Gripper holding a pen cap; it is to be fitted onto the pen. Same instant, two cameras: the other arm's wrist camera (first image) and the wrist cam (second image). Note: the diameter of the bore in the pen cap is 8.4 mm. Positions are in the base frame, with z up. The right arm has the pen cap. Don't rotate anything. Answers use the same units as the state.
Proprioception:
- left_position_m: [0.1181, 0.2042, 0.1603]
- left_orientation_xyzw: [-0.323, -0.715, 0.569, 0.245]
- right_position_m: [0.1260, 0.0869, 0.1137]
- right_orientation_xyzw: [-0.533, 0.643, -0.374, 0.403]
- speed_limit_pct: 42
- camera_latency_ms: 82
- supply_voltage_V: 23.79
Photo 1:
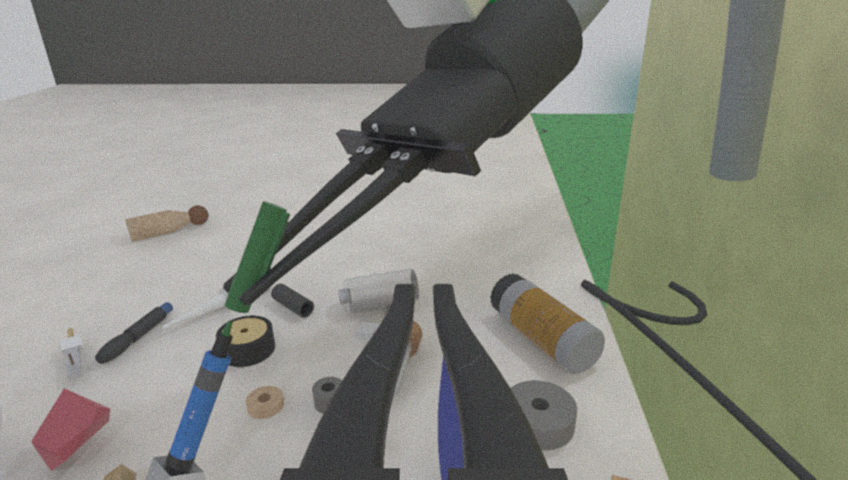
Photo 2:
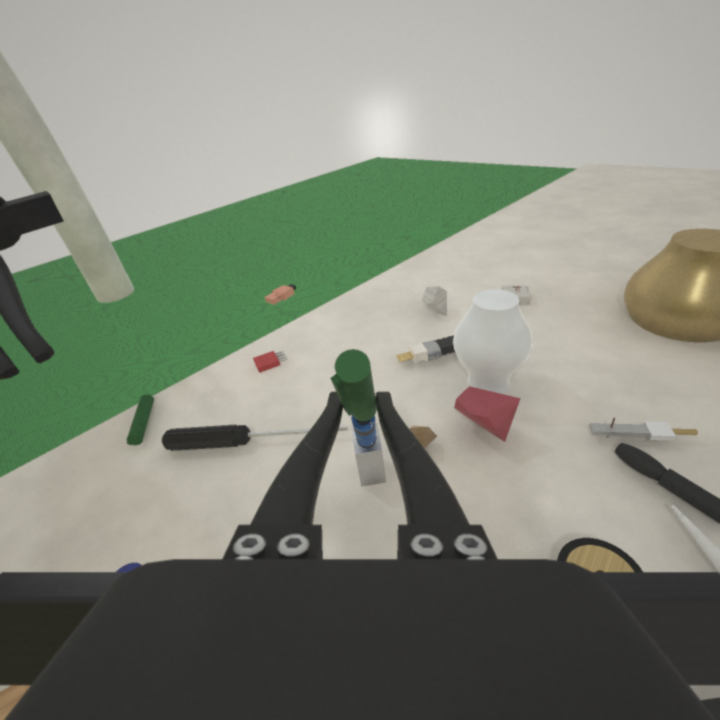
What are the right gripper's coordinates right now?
[0.1260, 0.0869, 0.1137]
